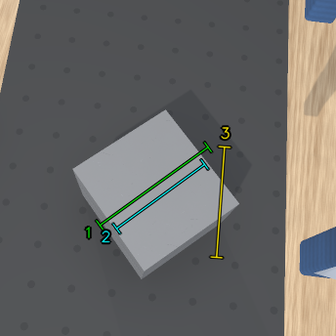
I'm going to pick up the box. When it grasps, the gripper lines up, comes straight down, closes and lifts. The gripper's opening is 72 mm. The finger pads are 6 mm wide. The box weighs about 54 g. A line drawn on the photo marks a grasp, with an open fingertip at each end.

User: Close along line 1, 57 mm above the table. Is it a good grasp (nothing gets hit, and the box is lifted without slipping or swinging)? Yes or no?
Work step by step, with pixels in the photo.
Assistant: Open fingertips: (99, 225) and (208, 147)
Way in: clear.
Between the pads: nothing. They close 5 mm short of it.
Answer: No
